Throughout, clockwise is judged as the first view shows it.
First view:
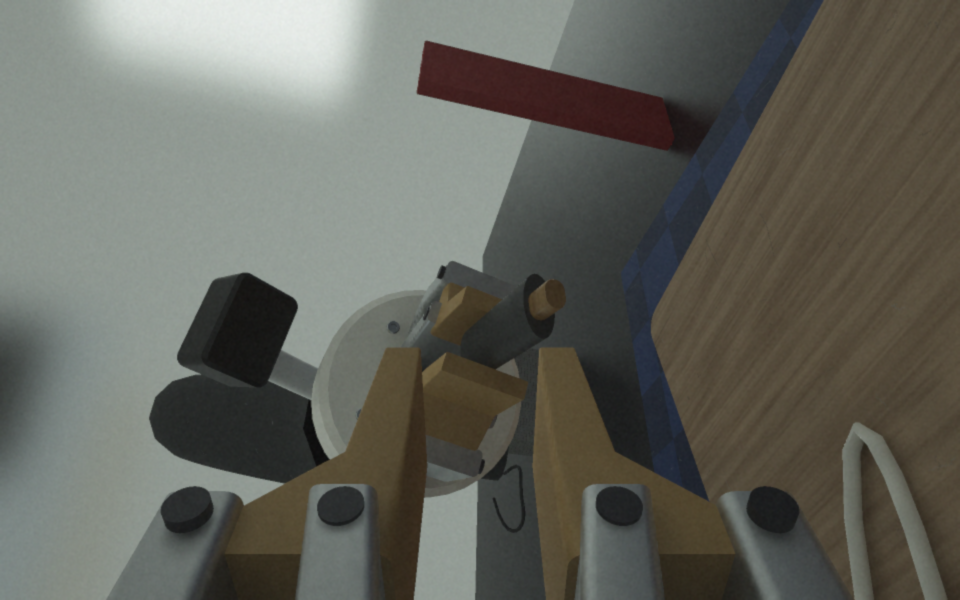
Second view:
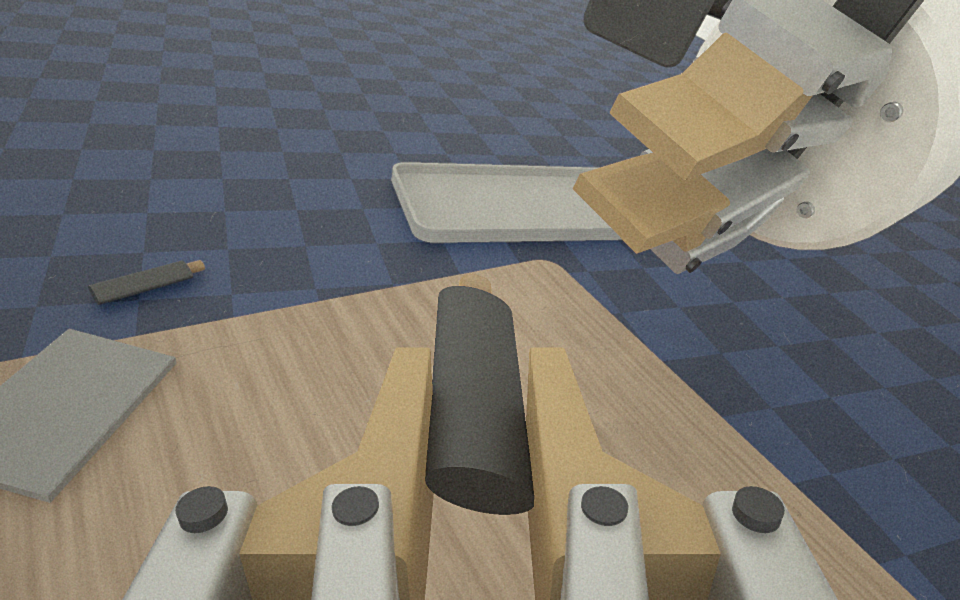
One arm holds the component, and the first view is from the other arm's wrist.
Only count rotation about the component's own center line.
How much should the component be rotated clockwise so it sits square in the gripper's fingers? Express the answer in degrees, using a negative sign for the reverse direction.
22
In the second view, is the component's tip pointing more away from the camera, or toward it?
away
